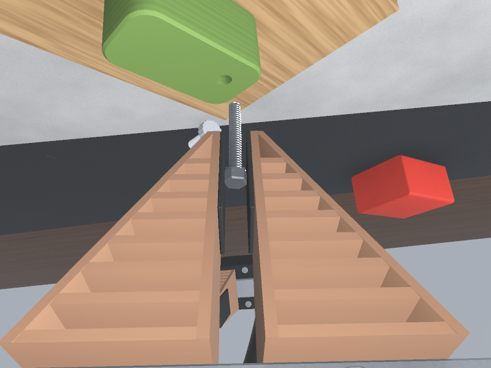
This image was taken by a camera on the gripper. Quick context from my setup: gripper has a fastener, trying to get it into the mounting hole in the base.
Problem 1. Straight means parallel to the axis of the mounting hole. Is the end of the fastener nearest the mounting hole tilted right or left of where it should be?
right
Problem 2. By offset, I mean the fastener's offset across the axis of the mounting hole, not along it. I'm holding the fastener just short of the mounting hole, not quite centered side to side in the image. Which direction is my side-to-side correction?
Leftward.
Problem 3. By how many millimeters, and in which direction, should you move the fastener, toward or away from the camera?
2.5 mm toward the camera
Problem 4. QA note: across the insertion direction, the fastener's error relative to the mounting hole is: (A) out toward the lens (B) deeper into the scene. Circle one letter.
B
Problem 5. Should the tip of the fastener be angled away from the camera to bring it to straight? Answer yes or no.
no
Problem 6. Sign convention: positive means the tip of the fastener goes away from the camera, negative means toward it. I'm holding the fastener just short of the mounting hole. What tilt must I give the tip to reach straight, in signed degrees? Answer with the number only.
-12
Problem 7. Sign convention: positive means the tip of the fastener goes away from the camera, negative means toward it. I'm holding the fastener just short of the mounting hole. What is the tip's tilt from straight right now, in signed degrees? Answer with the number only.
12
